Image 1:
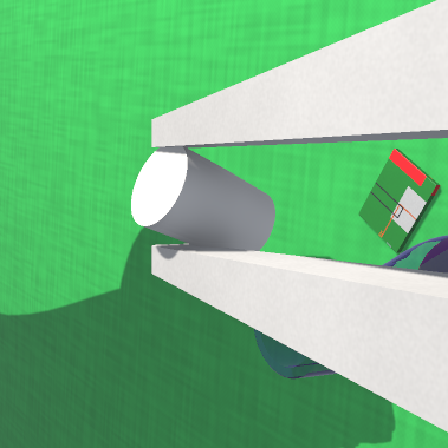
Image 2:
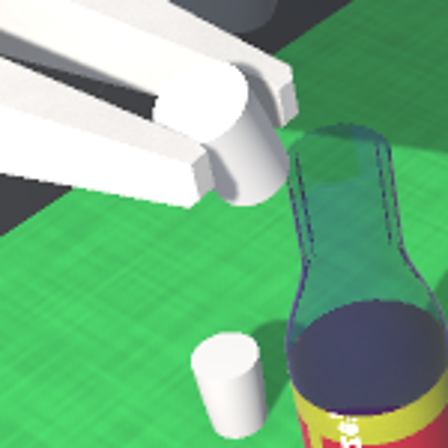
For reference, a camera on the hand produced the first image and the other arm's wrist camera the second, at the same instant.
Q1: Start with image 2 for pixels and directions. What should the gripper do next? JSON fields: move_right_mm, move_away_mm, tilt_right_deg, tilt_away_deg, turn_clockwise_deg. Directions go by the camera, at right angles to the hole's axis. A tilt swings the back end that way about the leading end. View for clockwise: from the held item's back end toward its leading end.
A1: {"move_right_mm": 17.8, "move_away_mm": 15.6, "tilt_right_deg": 15, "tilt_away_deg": 16, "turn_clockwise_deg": 0}
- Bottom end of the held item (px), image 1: (249, 225)
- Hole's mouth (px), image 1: (284, 327)
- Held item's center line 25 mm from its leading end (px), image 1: (159, 184)
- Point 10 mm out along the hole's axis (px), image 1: (248, 330)
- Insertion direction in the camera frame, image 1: [0.91, 0.00, 0.42]
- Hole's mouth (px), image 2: (337, 155)
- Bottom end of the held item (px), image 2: (252, 172)
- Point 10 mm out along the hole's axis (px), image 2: (331, 118)
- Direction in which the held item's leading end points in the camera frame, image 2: [0.23, 0.53, 0.82]
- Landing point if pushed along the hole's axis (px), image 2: (261, 215)
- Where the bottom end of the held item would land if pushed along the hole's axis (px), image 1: (290, 224)
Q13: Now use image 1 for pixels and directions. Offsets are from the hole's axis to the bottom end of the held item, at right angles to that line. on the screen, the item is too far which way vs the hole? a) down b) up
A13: b
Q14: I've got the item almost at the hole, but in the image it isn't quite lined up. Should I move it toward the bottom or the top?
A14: bottom
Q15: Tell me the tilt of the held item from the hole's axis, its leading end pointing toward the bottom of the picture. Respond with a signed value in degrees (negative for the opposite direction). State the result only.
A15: 22
